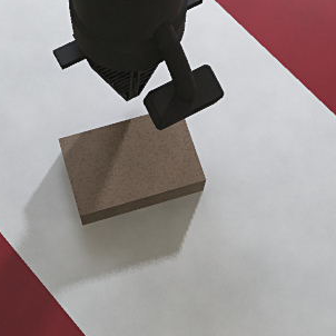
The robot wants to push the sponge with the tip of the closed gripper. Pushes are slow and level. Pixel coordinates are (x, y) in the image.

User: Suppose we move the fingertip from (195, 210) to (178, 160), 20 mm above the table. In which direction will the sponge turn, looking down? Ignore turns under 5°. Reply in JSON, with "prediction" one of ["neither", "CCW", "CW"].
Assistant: {"prediction": "CCW"}

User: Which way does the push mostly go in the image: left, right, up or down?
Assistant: up
